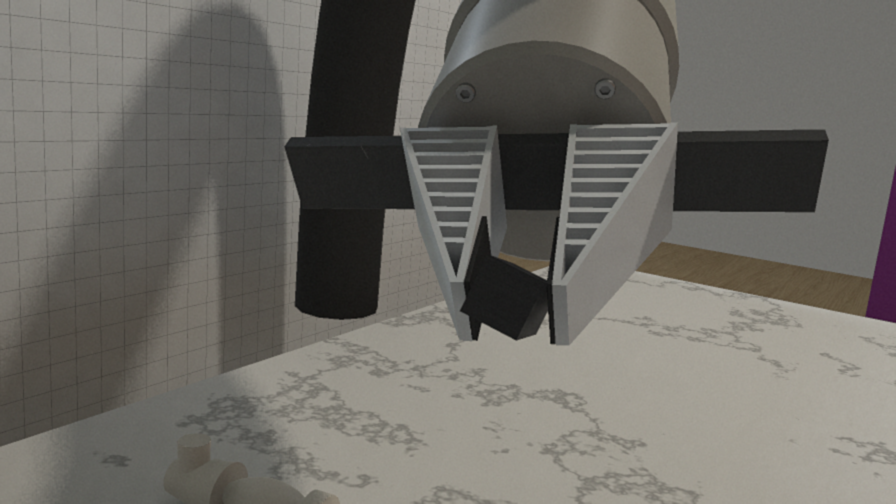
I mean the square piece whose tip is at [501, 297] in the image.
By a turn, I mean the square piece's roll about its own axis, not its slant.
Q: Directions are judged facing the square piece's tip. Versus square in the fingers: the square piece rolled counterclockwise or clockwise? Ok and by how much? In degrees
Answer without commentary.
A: 25° clockwise

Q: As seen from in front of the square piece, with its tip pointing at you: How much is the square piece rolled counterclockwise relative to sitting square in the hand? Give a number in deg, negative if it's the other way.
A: -25

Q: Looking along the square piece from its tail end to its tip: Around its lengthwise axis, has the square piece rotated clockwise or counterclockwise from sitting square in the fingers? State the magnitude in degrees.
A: 25° counterclockwise

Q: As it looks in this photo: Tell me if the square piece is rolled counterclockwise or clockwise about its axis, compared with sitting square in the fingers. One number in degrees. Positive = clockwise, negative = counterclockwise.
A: 25
